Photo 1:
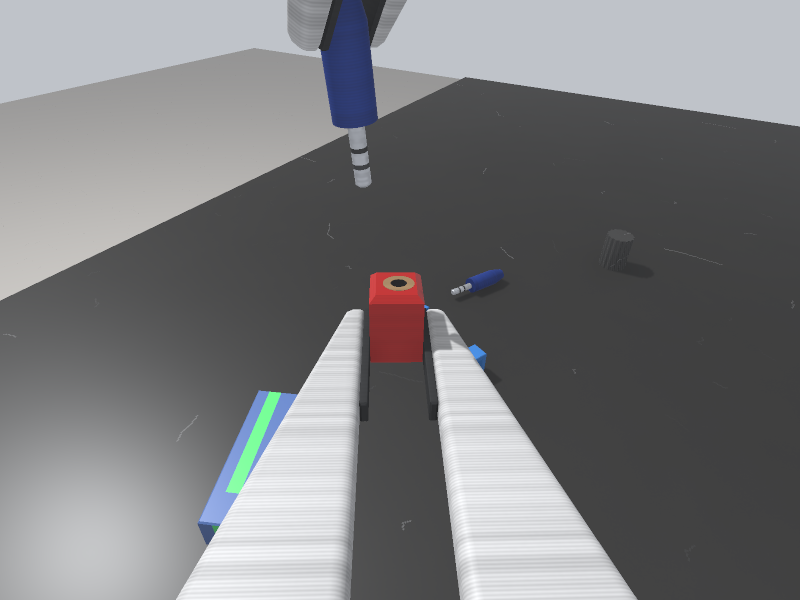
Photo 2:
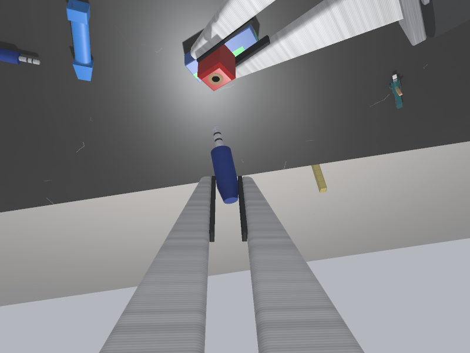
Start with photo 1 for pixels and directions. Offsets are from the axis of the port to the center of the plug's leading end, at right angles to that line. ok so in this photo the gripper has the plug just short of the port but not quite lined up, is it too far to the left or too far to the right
too far to the left

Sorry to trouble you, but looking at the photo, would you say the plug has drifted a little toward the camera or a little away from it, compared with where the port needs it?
away

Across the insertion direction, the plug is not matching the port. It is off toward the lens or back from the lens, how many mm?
Back from the lens, 6.3 mm.

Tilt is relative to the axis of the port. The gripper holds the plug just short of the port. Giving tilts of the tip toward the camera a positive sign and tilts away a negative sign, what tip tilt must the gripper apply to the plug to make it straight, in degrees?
+8°

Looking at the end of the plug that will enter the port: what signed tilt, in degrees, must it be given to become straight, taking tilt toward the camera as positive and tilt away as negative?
8°

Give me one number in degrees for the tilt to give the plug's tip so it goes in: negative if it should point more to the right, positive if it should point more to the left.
+5°

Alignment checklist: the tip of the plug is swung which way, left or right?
right
